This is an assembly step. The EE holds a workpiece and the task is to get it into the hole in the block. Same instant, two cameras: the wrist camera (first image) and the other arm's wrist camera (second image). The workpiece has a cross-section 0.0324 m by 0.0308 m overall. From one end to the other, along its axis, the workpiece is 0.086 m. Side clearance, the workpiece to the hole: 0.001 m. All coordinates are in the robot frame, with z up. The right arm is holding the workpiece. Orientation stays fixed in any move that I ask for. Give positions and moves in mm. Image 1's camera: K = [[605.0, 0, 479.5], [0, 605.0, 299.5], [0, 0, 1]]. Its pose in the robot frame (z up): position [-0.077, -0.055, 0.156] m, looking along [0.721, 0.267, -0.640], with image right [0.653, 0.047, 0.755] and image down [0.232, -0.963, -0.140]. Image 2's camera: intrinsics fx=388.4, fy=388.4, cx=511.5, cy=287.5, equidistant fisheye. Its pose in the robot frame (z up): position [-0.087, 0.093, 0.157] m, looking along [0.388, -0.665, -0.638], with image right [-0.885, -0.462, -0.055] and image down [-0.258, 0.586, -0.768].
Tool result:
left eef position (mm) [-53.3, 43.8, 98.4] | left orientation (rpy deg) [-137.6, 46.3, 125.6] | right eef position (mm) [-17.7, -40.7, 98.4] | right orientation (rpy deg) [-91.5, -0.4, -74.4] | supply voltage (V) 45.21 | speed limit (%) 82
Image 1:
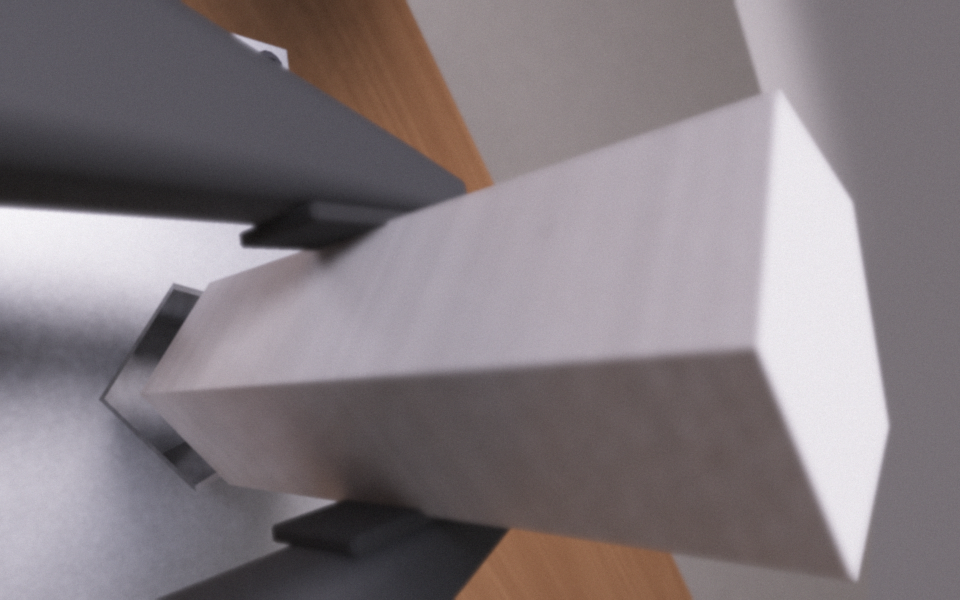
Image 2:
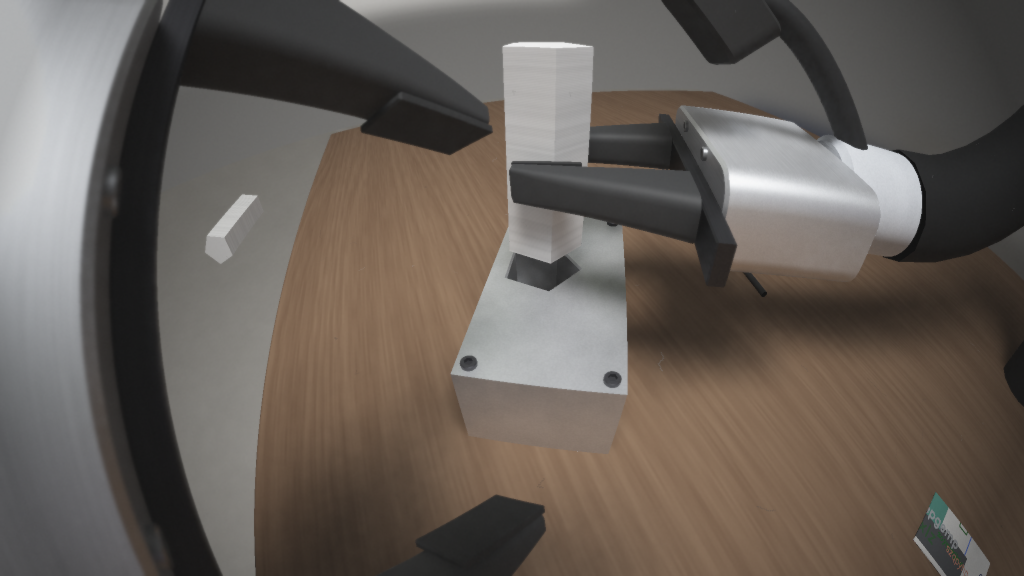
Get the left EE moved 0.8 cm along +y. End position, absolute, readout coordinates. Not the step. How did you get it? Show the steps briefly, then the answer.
Now at [-53.3, 43.8, 98.4]
Move by [0.0, 8.0, 0.0]
x: -53.3 + 0.0 = -53.3
y: 43.8 + 8.0 = 51.8
z: 98.4 + 0.0 = 98.4
Final answer: [-53.3, 51.8, 98.4]
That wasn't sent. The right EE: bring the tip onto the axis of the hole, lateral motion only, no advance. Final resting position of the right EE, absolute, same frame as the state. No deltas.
[-16.6, -40.4, 98.4]
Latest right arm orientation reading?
[-91.5, -0.4, -74.4]
